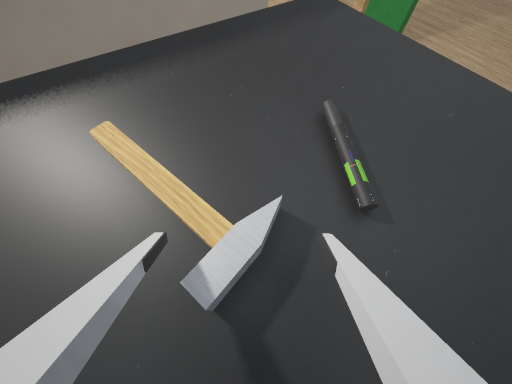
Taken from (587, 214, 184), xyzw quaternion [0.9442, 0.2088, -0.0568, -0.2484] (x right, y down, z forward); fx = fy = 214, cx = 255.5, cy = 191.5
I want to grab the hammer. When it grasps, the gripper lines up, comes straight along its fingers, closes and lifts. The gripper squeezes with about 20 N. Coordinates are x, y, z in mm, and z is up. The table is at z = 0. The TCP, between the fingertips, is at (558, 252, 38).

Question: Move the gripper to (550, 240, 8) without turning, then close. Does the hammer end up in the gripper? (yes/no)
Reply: yes

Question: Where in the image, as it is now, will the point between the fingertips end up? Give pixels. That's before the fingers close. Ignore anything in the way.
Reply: (229, 257)

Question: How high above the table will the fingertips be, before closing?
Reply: 8 mm
